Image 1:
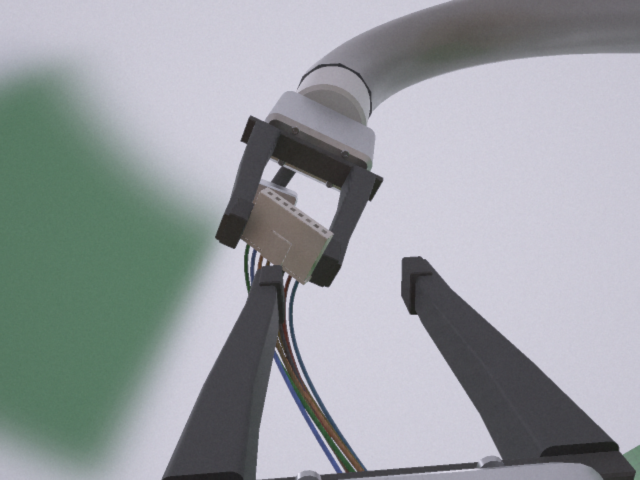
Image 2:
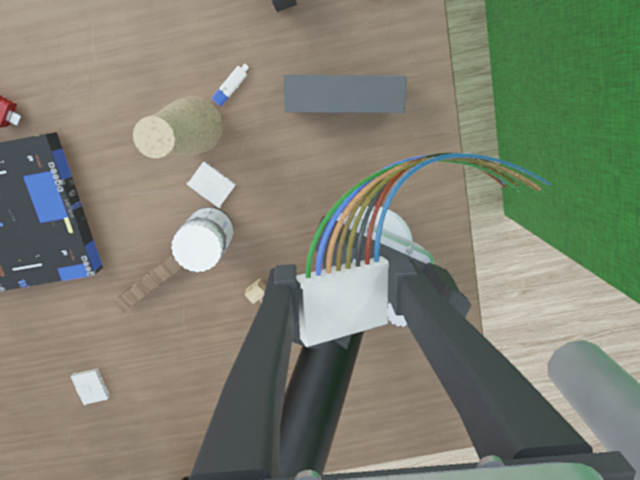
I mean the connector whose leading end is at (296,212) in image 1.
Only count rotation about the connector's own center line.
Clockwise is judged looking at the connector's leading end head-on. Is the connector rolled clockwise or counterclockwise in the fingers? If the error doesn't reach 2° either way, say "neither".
clockwise
